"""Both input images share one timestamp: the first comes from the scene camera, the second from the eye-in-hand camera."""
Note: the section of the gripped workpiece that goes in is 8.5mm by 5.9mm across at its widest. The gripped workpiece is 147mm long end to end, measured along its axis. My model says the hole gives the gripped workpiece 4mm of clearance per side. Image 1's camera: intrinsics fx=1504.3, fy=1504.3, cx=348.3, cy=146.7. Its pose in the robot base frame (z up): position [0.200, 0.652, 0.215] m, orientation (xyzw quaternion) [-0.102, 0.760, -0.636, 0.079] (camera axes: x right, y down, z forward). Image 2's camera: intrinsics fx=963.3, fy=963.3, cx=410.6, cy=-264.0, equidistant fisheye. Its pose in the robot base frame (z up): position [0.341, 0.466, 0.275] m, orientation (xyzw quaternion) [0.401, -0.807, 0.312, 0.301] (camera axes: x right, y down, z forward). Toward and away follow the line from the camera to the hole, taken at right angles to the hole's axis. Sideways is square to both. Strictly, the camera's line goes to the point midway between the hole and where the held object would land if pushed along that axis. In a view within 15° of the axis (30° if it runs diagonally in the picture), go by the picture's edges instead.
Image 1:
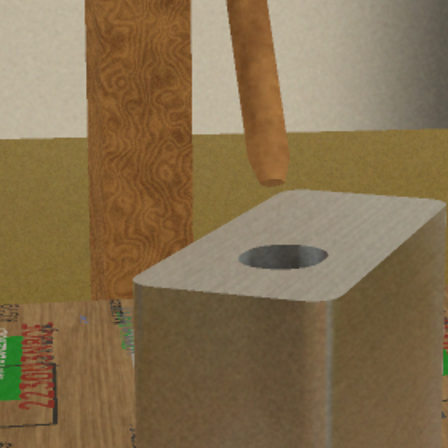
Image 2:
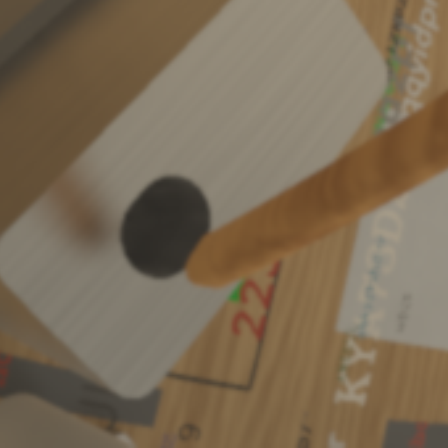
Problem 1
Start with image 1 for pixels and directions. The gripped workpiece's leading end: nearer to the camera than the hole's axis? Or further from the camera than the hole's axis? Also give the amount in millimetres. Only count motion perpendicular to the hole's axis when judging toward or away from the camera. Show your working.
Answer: Image 1: leading end at (272, 182), hole at (283, 256)
Image 2: leading end at (198, 269), hole at (167, 227)
Let g be the gap along the axis, d the offset away from image 1's camera, and s the offset to the right in image 1
s ≈ -1.7 mm
In image 1 it looks 11.6 mm out along the axis: 0.97 g + 0.25 d = 11.6
In image 2 it looks 4.8 mm across the axis (down is positive): -0.97 d + 0.22 s = 4.8
Solving: g = 13.3 mm, d = -5.3 mm
Final answer: nearer, 5.3 mm
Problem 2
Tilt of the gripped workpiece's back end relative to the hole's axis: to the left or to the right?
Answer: left
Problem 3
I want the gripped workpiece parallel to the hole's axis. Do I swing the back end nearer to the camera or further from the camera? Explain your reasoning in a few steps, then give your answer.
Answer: If it were straight, the gripped workpiece would be seen about 78° from end-on
It's seen about 104° from end-on
Its back end leans 104 - 78 = 26° further from the camera, so its leading end points nearer to the camera
Final answer: nearer
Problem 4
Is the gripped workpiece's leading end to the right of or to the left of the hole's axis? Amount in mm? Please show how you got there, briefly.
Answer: Leading end at (272, 182), hole at (283, 256)
Gap along the axis ≈ 13.3 mm
Pushed straight in, it lands at (272, 264)
Its miss has a component of 10.7 px to the left
Scale that way ≈ 6.21 px/mm
Offset = 10.7 / 6.21 = 1.7 mm
Final answer: left, 1.7 mm
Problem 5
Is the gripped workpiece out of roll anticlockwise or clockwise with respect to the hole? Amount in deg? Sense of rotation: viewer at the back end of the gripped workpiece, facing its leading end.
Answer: anticlockwise, 4 degrees
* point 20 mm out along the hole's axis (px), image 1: (283, 135)
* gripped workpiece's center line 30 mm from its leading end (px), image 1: (247, 5)
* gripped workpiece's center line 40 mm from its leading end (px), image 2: (411, 151)
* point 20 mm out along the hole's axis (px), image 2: (252, 245)
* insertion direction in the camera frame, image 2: [-0.74, 0.26, 0.62]
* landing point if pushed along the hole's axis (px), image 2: (144, 254)
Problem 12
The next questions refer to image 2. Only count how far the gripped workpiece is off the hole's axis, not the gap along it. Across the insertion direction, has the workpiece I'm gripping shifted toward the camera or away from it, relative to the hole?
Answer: It has shifted toward the camera.
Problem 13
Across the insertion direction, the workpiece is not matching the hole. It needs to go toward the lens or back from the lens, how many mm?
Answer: Back from the lens, 2.7 mm.
